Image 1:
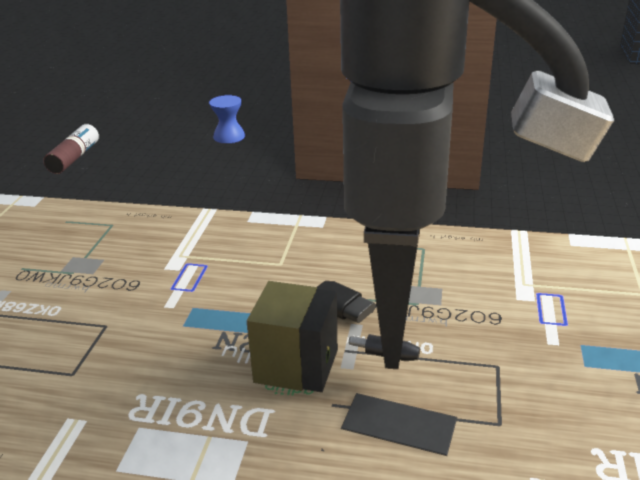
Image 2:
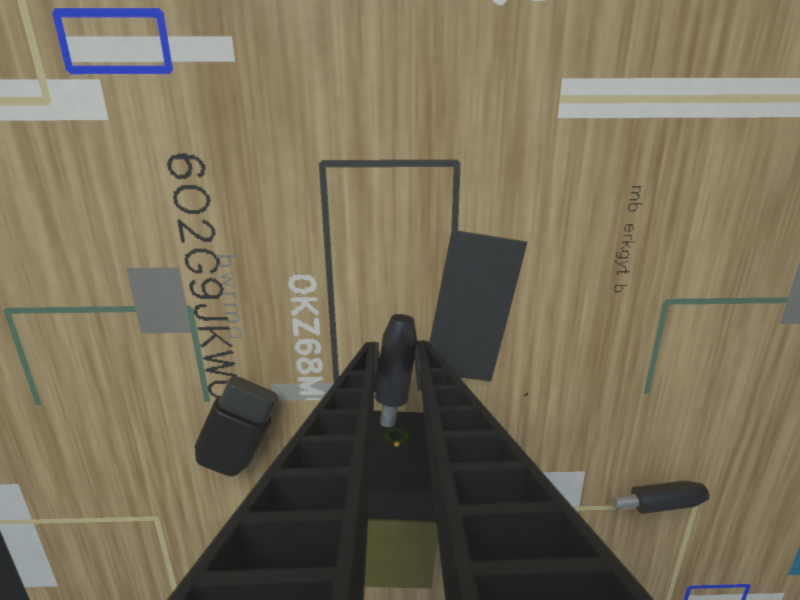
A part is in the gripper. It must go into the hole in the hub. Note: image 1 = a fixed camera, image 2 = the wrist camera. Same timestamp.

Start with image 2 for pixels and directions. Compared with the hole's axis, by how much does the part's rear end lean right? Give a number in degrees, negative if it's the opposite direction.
+4
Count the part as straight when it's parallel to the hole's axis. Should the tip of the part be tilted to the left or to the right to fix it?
The tip should be tilted to the right.
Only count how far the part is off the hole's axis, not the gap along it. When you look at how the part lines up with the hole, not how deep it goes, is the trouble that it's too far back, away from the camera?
No
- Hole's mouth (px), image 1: (327, 355)
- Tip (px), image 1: (349, 340)
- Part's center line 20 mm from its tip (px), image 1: (382, 346)
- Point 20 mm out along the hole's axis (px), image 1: (361, 360)
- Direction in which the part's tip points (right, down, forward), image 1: [-0.95, -0.15, 0.28]
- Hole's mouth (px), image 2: (396, 435)
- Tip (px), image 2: (387, 424)
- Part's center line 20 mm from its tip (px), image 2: (394, 375)
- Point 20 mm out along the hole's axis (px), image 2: (399, 390)
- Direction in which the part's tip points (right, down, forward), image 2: [-0.13, 0.93, 0.34]
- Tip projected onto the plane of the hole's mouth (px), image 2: (385, 452)
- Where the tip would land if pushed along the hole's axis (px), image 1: (329, 337)
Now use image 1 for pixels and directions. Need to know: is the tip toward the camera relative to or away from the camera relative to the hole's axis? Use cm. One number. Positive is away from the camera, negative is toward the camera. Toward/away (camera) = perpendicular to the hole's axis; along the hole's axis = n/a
-0.38
